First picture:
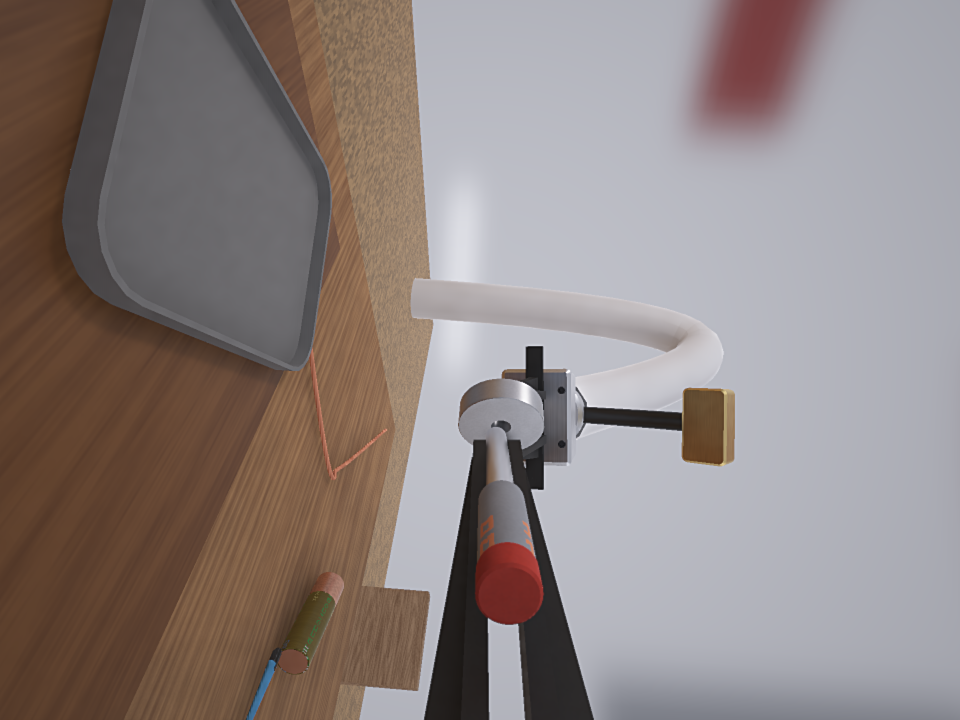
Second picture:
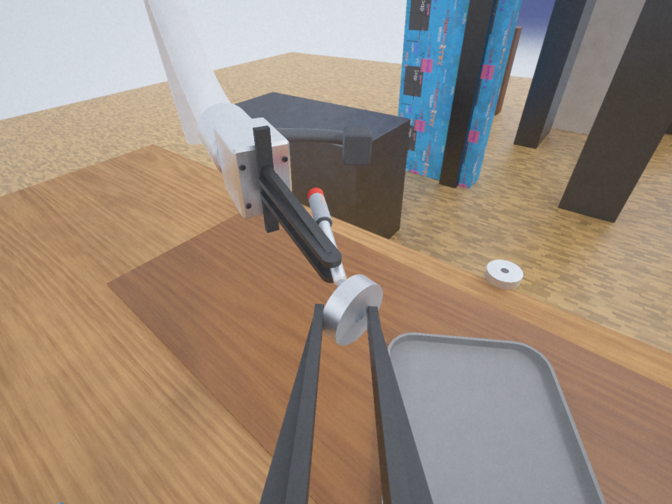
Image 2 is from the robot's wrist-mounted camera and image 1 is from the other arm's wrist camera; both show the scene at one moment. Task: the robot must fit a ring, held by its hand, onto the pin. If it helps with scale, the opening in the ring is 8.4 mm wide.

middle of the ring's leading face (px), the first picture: x=501, y=427
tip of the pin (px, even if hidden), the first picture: x=495, y=436
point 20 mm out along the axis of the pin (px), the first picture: x=494, y=421
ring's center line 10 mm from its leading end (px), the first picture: x=501, y=408
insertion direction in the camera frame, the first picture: [-0.01, 0.15, -0.99]
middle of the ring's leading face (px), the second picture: x=345, y=304
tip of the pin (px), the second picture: x=341, y=282
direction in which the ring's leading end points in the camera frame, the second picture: [-0.72, -0.44, 0.54]
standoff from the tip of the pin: 18.4 mm
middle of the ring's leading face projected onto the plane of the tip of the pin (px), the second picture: x=338, y=279
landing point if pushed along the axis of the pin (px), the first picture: x=502, y=440

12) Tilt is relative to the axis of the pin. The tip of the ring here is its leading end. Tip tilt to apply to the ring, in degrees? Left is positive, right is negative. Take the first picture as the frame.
-5.3°

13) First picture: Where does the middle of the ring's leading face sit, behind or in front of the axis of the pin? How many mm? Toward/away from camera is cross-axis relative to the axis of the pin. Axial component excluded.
2.1 mm behind

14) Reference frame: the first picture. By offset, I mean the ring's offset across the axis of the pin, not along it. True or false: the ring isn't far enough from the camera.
False

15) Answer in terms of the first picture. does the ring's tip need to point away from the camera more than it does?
no

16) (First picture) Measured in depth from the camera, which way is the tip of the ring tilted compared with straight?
Away from the camera
